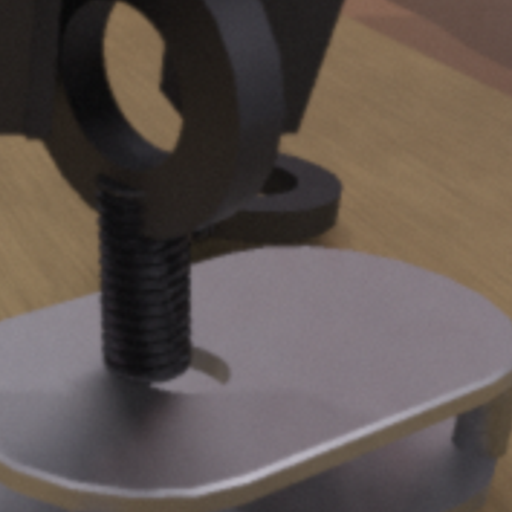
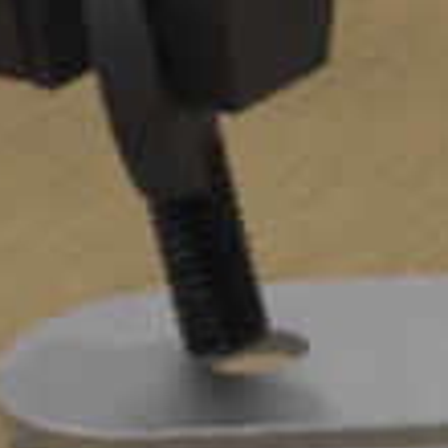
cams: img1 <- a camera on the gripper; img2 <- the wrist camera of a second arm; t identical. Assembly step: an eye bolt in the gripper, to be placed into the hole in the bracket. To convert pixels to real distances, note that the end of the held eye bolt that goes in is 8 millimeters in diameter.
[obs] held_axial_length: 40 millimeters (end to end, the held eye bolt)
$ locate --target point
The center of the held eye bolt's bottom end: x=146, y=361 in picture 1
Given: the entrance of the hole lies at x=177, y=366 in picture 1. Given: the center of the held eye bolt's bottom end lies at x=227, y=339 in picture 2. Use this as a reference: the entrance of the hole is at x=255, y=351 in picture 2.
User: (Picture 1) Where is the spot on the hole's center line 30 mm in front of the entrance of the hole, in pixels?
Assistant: x=215, y=43

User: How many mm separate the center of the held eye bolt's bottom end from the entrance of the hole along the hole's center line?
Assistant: 0.6 mm

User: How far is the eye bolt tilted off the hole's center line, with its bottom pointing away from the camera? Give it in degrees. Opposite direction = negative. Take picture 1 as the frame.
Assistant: 5

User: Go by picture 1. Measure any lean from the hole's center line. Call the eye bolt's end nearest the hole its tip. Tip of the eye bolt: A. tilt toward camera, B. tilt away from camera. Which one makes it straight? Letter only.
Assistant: A

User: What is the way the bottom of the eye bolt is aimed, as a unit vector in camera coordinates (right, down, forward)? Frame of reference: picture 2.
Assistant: [0.21, 0.89, 0.41]

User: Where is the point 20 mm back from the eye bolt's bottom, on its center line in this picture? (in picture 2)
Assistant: x=172, y=123

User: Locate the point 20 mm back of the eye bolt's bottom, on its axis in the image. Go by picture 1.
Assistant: x=142, y=158

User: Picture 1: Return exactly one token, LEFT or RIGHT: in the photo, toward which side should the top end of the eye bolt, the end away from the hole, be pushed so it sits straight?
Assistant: RIGHT

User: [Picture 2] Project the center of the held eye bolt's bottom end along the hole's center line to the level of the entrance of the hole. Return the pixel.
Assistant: x=227, y=346

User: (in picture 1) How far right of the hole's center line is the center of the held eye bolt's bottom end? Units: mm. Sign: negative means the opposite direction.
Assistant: -2.8

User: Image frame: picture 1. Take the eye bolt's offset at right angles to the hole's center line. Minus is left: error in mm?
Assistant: -2.8 mm

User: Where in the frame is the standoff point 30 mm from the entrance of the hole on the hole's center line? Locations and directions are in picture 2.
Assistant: x=219, y=18

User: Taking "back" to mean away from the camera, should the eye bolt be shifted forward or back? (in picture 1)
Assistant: back

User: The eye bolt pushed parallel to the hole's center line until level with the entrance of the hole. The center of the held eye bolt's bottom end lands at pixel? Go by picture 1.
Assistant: x=145, y=367
